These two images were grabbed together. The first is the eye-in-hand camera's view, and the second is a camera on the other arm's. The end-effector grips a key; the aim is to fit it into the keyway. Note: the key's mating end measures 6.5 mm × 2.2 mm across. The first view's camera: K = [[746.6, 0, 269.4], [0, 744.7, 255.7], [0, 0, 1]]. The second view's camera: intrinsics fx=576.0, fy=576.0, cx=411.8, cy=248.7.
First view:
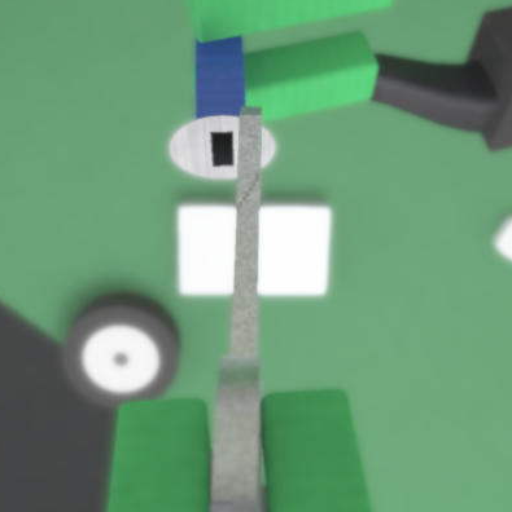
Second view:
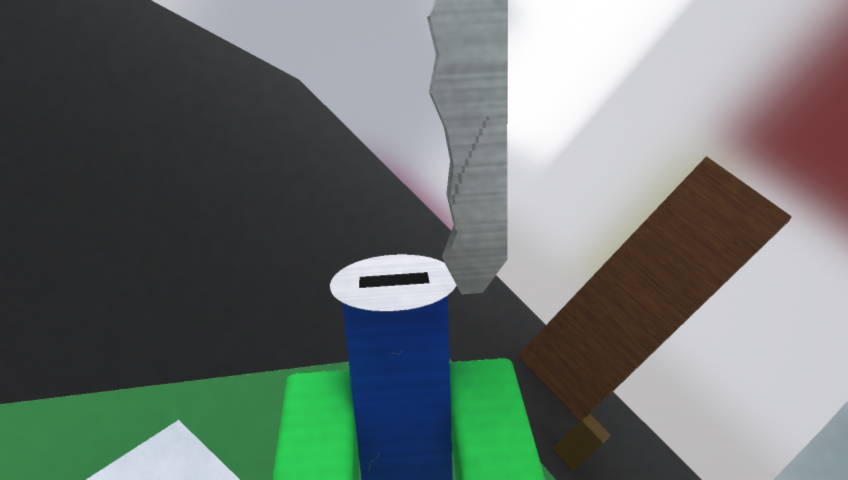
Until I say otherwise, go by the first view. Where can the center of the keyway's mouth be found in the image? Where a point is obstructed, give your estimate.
(222, 149)
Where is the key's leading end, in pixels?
(251, 112)
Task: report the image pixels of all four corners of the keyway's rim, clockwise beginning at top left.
(210, 131), (233, 131), (234, 165), (212, 166)
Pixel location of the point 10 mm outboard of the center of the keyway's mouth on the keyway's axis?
(224, 222)
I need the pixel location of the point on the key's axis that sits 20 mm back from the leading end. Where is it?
(246, 276)
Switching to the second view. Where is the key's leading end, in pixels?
(469, 288)
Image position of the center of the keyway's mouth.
(394, 280)
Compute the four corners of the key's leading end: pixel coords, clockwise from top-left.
(457, 285), (477, 283), (482, 292), (461, 294)
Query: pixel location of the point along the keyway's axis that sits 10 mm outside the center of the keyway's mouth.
(387, 181)
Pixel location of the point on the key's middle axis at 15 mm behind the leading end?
(466, 124)
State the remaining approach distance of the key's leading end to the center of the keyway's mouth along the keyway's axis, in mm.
0.2 mm
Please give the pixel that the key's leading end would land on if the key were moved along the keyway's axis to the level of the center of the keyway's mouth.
(469, 291)
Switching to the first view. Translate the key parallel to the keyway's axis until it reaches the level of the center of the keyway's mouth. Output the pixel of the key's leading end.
(251, 110)
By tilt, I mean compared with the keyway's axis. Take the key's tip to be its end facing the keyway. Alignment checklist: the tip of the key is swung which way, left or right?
right
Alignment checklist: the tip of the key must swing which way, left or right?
left
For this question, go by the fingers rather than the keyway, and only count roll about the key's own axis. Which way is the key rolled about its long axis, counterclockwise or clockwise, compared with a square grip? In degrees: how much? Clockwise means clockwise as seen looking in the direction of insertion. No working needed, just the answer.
2° counterclockwise
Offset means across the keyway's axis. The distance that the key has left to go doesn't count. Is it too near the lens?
Yes
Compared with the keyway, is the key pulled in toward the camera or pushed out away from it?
Pulled in
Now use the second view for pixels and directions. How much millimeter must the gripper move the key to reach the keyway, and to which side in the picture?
7.2 mm to the left
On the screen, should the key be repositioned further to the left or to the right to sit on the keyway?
It should be repositioned further to the left.
